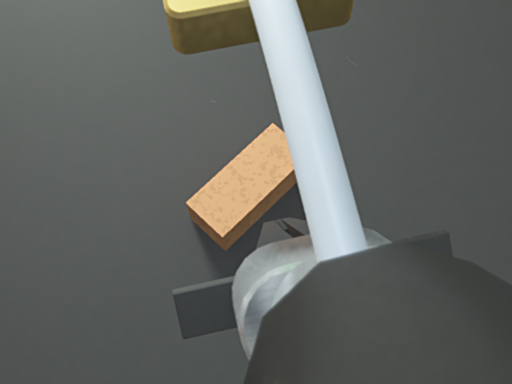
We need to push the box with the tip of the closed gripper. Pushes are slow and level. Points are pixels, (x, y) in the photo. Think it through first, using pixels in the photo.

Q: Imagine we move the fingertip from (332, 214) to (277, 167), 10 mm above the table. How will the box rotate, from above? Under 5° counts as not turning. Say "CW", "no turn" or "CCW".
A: Center of mass: (249, 186)
Looking along the push, its line passes 21 mm right of the center of mass.
Pushing on the right turns it counterclockwise.
Answer: CCW
